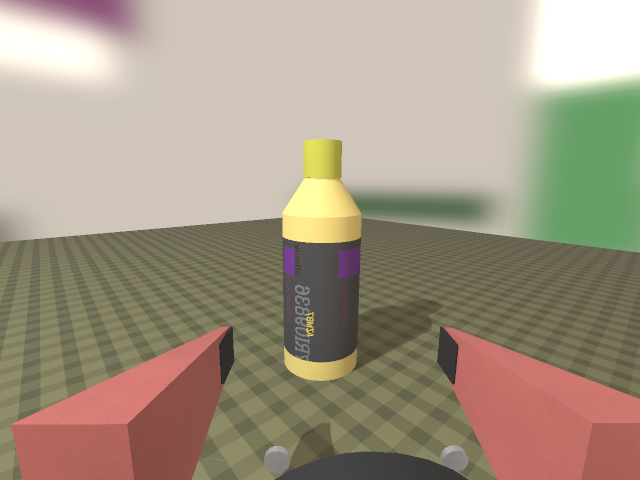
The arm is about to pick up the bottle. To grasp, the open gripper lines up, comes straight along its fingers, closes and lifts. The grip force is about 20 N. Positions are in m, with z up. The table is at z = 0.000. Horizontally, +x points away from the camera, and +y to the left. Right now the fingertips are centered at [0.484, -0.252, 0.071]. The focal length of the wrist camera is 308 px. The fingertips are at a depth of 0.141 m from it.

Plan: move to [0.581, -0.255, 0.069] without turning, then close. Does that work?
Yes
